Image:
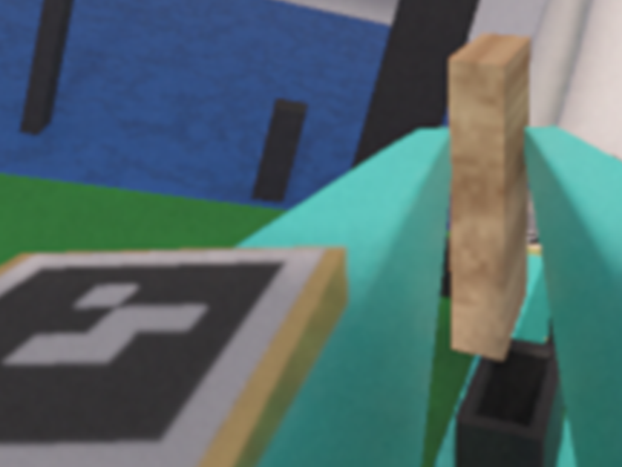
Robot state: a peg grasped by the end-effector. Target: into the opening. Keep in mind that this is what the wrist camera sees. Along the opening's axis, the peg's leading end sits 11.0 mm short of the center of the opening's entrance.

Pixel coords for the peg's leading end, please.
(492, 319)

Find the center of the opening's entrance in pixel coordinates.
(513, 380)

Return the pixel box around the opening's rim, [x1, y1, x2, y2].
[474, 345, 548, 423]

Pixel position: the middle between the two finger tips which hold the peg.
(488, 140)

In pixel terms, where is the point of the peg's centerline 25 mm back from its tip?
(492, 209)

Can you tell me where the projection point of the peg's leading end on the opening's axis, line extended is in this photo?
(514, 330)

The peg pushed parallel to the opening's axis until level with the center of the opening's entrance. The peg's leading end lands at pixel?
(491, 368)

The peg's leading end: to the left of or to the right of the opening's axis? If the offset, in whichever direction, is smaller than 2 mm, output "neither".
left

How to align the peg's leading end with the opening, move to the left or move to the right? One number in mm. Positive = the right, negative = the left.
4.7

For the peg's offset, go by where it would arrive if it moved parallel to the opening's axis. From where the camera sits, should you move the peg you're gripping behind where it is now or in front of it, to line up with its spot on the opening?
In front

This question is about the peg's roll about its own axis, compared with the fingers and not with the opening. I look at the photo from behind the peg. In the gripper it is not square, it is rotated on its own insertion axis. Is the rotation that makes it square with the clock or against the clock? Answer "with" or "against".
against

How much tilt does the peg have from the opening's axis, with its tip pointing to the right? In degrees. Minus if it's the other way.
0

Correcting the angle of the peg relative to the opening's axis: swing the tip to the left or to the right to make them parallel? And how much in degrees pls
0°

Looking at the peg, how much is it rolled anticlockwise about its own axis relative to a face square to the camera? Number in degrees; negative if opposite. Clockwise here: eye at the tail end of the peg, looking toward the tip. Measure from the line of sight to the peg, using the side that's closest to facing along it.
-16

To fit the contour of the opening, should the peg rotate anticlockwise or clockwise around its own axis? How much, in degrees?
anticlockwise, 2°

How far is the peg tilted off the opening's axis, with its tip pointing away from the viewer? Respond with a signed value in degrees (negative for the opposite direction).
6

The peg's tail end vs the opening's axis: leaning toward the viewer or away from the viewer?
toward
